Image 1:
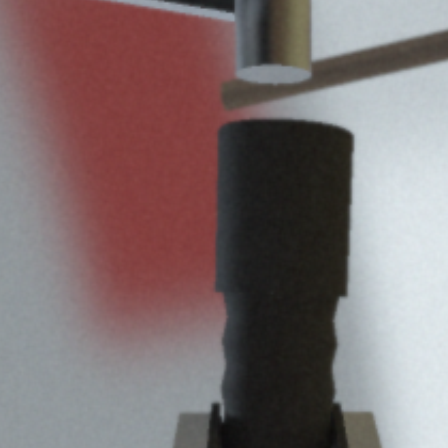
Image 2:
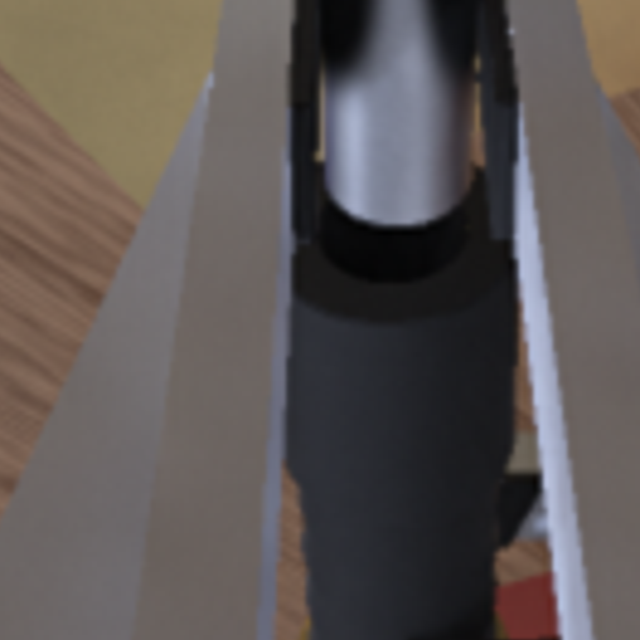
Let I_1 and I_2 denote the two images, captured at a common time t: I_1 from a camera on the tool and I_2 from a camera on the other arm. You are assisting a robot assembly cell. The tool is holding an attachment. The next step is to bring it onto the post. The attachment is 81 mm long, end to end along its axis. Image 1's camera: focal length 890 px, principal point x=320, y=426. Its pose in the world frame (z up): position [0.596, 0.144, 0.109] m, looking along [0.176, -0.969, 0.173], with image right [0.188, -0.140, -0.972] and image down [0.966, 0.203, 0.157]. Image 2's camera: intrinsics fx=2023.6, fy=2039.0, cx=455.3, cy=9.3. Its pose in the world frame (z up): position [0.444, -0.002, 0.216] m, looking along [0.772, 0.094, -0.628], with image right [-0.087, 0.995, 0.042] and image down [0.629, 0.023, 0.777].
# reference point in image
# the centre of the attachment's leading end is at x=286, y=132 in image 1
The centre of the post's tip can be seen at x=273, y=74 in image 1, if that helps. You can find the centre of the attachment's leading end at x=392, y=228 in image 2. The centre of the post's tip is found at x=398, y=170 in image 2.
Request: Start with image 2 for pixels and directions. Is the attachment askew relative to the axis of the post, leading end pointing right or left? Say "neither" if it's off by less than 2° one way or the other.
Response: neither
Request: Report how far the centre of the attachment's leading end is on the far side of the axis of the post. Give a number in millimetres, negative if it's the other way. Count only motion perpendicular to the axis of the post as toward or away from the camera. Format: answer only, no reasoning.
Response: 1.8
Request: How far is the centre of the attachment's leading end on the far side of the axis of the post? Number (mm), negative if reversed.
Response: 1.8
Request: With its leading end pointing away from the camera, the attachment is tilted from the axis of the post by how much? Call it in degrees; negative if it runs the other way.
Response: 2
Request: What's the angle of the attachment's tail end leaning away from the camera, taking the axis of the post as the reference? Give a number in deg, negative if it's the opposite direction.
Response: -2
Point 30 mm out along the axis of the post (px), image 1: x=275, y=282
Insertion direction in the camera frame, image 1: [0.00, -0.99, -0.15]
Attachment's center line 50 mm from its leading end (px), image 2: x=402, y=616
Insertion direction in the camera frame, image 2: [0.02, -0.76, -0.65]
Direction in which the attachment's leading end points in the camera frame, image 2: [0.00, -0.78, -0.62]
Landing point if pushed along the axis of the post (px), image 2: x=392, y=153
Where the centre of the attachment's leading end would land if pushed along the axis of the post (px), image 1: x=286, y=75
